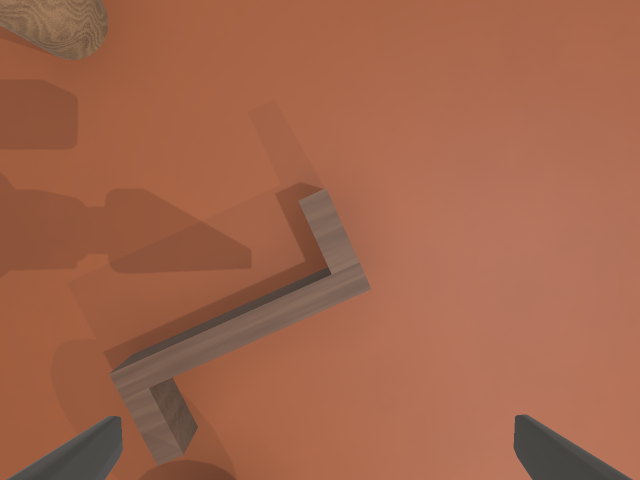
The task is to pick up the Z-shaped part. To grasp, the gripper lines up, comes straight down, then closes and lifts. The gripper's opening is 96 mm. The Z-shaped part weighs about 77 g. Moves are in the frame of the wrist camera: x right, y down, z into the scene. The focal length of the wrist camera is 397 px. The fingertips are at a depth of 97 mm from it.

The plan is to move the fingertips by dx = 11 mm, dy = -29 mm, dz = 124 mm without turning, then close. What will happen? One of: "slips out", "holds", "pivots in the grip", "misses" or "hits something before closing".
misses

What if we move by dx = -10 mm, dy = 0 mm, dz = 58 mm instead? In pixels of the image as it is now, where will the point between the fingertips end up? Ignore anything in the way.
(293, 361)

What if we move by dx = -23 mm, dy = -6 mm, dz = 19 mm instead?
(240, 381)
